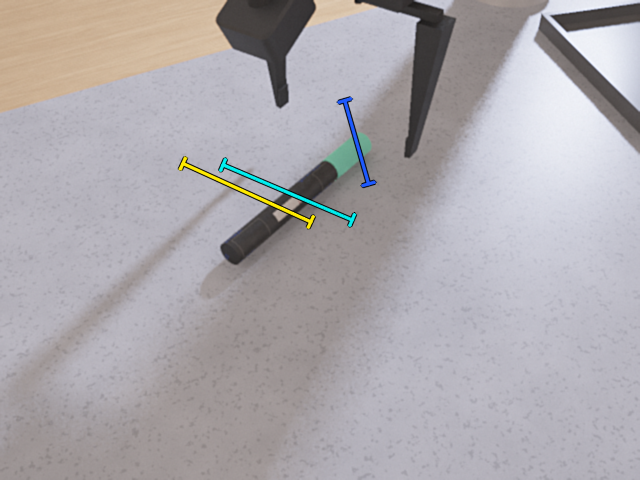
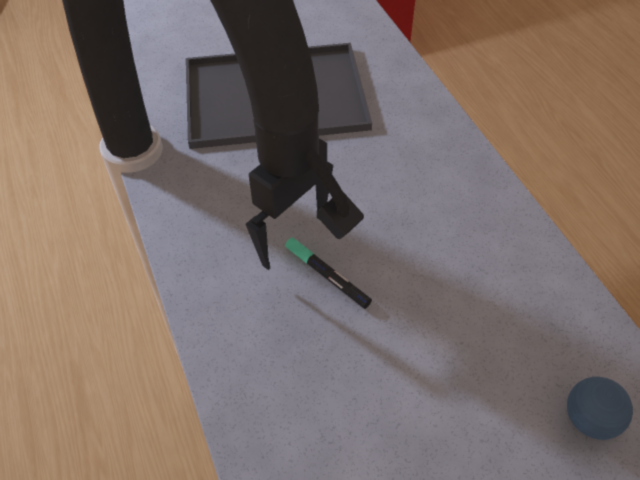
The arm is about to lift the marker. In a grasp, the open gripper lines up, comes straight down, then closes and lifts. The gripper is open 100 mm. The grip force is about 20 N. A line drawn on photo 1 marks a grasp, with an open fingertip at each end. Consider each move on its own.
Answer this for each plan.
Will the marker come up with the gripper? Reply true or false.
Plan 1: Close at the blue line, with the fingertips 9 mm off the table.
false
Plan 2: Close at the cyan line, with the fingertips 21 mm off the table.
false
